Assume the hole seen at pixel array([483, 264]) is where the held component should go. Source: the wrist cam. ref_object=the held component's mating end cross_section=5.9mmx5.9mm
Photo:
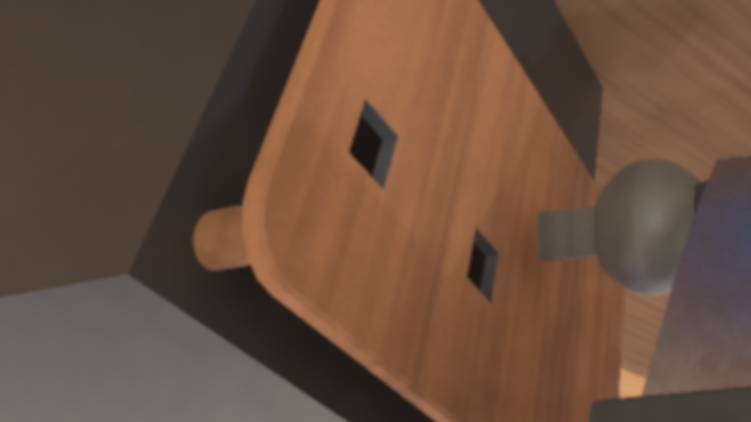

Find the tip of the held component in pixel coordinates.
x=545, y=236
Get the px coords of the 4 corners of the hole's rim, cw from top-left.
x=476, y=227, x=499, y=254, x=491, y=302, x=467, y=276
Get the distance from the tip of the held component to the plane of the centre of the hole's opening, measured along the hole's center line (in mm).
4 mm
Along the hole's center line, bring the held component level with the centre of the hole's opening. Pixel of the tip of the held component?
x=518, y=241
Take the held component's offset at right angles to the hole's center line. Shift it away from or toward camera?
Toward
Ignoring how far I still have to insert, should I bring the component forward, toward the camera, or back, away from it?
I should bring it forward.
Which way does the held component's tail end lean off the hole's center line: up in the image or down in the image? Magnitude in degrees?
Down, 4.0°
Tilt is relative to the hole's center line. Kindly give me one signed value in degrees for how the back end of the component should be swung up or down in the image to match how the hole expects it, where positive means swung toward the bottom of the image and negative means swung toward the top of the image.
-4.0°
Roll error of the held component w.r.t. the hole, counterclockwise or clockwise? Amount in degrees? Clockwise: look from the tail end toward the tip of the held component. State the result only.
Counterclockwise, 28.3°
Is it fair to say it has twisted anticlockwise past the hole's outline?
Yes
